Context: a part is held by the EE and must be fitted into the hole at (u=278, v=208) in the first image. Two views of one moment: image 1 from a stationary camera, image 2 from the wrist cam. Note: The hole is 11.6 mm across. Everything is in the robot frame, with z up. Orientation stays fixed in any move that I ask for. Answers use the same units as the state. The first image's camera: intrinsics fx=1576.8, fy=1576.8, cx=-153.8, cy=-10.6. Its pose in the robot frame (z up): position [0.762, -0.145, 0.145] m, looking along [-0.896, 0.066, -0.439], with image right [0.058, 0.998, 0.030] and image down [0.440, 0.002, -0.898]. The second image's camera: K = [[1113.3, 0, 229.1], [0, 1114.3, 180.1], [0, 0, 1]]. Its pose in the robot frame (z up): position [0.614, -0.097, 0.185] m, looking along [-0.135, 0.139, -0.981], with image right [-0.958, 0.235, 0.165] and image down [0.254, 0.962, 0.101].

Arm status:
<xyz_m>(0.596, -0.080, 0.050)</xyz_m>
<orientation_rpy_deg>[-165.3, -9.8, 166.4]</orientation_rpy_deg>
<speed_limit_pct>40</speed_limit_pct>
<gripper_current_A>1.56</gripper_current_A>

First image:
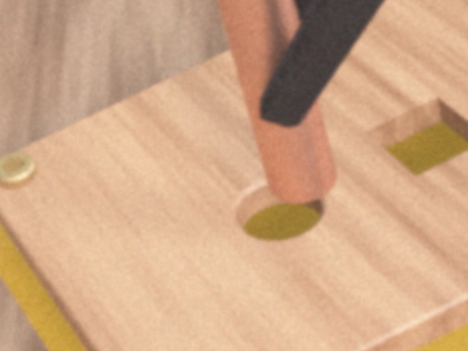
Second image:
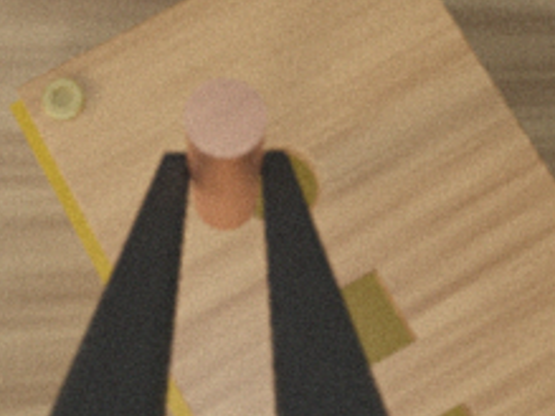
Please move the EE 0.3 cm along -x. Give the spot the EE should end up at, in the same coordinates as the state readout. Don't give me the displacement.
(0.593, -0.080, 0.050)
